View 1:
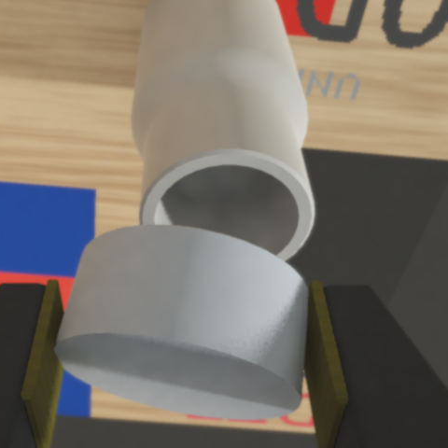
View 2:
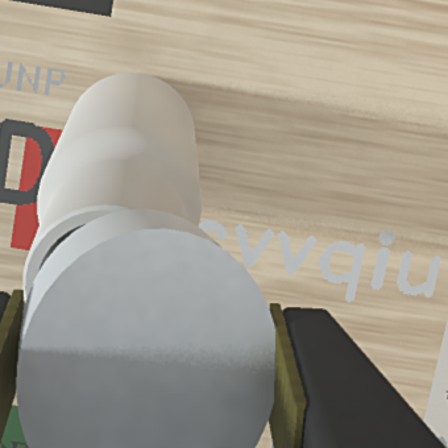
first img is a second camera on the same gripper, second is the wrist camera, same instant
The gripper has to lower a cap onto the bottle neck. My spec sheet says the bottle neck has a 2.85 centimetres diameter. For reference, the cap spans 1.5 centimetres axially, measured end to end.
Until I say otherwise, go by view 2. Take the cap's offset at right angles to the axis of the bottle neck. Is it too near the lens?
Yes

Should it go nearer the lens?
No

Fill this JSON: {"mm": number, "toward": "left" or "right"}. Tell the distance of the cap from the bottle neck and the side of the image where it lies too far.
{"mm": 5, "toward": "right"}

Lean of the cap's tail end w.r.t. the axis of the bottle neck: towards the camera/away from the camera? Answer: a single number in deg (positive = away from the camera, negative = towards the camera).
-18.3

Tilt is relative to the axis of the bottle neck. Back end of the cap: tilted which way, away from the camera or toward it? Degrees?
Toward the camera, 18.3°

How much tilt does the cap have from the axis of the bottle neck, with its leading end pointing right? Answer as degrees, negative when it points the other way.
-9.1

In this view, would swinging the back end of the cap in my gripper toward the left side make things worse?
No

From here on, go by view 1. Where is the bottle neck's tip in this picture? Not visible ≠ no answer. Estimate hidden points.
(226, 222)

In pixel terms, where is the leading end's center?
(192, 282)

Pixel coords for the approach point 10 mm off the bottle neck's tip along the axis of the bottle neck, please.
(229, 267)

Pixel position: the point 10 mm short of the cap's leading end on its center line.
(180, 346)

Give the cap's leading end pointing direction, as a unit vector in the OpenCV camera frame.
[0.20, -0.82, 0.54]

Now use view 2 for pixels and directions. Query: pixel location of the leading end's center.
(136, 327)

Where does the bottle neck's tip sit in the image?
(106, 286)

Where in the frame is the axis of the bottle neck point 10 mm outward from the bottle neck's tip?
(99, 326)

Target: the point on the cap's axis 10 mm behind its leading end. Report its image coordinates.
(146, 353)

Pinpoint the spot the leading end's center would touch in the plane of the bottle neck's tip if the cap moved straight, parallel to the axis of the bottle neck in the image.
(139, 280)

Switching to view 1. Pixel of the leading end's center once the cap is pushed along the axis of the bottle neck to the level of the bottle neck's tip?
(191, 228)
